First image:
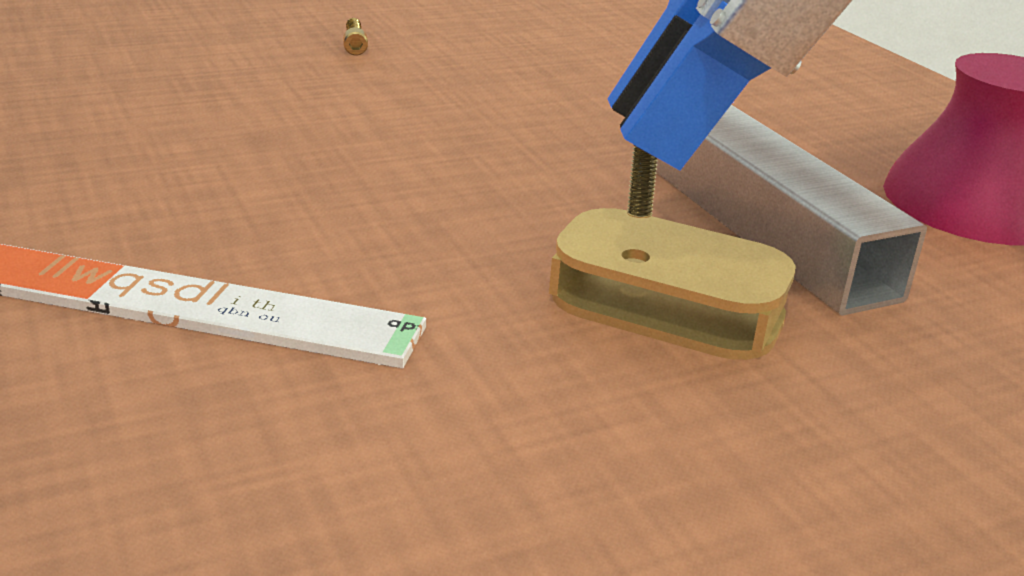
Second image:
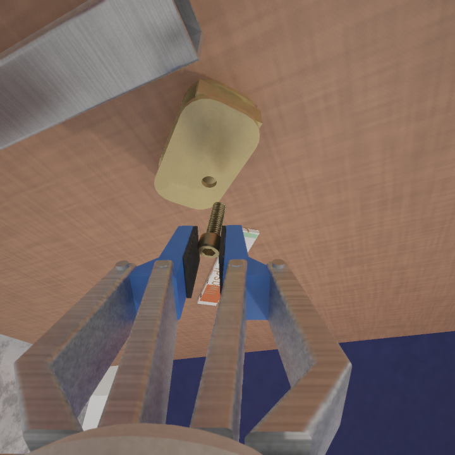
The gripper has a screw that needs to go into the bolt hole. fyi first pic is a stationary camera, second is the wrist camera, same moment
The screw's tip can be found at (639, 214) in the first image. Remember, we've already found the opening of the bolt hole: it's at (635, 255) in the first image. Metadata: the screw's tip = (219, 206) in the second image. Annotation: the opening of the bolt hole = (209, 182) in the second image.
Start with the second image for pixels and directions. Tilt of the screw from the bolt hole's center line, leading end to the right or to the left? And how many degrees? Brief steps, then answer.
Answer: Leading end at (219, 206)
30 mm back along its center line: (209, 248)
If it were straight, that would be at (218, 249)
The difference has a component of 8.6 px to the left
At about 1.97 px/mm, that's 8.6 / 1.97 = 4.4 mm
Its tail end leans asin(4.4 / 30) = 8° that way, so its leading end points to the right
So: 8° right
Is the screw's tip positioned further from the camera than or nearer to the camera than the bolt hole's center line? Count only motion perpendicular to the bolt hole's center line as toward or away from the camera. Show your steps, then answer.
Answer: The second image: leading end at (219, 206), bolt hole at (209, 182)
The first image: leading end at (639, 214), bolt hole at (635, 255)
Let g be the gap along the axis, d the offset away from the second image's camera, and s the offset to the right in the second image
s ≈ 6.9 mm
In the second image it looks 13.1 mm out along the axis: 0.67 g + 0.74 d - 0.02 s = 13.1
In the first image it looks 12.8 mm out along the axis: 0.88 g - 0.06 d - 0.46 s = 12.8
Solving: g = 18.2 mm, d = 1.4 mm
So: Further
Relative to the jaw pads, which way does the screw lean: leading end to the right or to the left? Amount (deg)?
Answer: 8° right
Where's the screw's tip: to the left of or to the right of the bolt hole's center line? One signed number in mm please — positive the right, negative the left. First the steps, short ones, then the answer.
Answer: Leading end at (219, 206), bolt hole at (209, 182)
Gap along the axis ≈ 18.2 mm
Pushed straight in, it lands at (220, 184)
Its miss has a component of 11.3 px to the right
Scale that way ≈ 1.63 px/mm
Offset = 11.3 / 1.63 = 6.9 mm
So: 6.9
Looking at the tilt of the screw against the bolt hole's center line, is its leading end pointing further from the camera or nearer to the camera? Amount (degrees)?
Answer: 1° nearer
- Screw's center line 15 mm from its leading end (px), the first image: (644, 167)
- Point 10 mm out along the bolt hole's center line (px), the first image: (639, 228)
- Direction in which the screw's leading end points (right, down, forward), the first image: [-0.05, 0.93, 0.37]
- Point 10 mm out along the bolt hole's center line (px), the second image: (208, 193)
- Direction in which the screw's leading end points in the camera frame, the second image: [0.15, -0.77, 0.61]
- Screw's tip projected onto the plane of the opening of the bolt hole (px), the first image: (632, 266)
